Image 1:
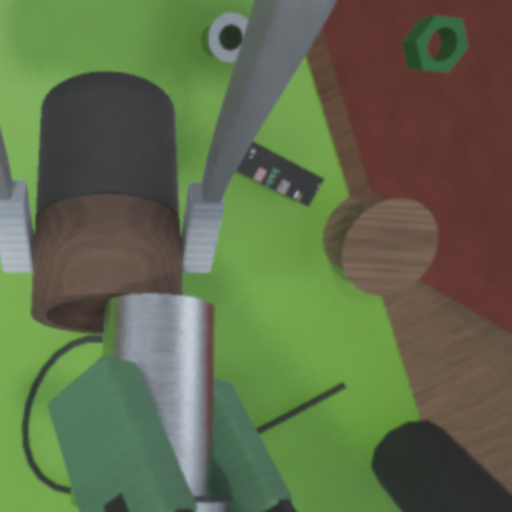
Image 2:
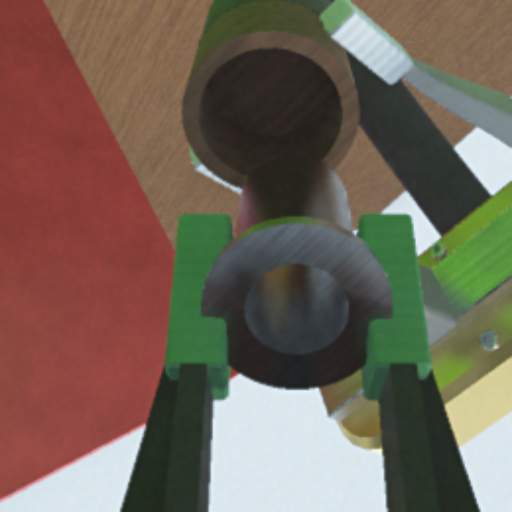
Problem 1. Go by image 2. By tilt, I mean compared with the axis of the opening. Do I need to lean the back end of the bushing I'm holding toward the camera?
No.

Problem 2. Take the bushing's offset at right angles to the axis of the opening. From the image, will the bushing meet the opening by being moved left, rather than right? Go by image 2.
Yes

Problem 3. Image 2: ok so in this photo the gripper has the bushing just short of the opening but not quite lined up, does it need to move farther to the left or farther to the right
farther to the left

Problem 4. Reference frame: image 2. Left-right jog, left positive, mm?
3.7 mm

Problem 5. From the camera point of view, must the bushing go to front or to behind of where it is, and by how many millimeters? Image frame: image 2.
To front, 16.8 mm

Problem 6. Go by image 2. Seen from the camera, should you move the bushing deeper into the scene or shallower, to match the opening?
Shallower
